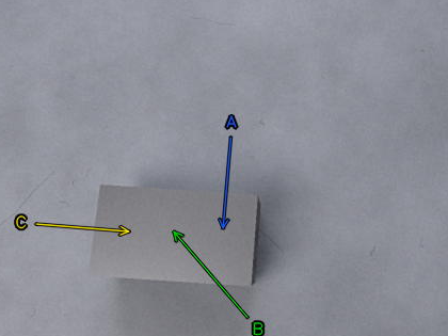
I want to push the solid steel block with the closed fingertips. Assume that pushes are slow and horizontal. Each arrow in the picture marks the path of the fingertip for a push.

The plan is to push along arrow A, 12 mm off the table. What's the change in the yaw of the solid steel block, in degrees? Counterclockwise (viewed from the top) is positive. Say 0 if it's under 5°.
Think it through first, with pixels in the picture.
The push goes from (230, 137) to (223, 227).
In the picture, it goes mostly down.
The center of mass is at (182, 236).
The push's line passes right of the center of mass.
Pushing down, right of the center of mass, turns it clockwise.
Answer: -30
